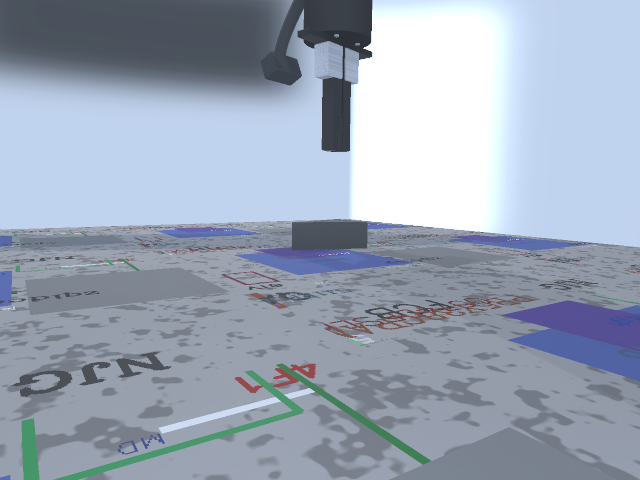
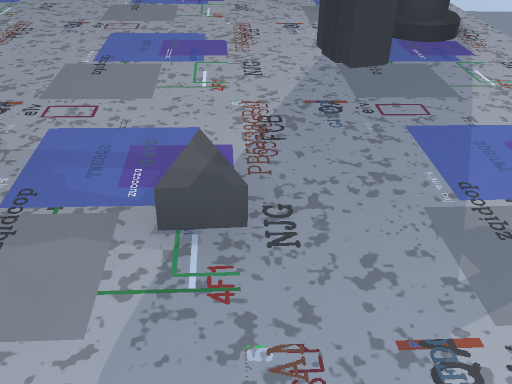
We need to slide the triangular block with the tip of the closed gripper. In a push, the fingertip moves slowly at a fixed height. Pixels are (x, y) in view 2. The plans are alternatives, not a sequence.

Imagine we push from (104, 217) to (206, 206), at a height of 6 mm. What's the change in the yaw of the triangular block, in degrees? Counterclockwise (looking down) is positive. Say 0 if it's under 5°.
45

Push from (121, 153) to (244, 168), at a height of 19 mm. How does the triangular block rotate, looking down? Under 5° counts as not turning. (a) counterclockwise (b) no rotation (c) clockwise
c

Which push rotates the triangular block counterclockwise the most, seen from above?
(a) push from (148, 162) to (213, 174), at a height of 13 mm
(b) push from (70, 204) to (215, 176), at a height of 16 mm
(b)

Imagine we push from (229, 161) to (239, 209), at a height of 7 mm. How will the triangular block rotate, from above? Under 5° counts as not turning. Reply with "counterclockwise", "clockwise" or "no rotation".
clockwise

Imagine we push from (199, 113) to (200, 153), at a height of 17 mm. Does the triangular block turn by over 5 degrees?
No.

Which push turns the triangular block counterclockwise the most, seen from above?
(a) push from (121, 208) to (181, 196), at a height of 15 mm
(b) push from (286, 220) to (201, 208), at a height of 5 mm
(a)
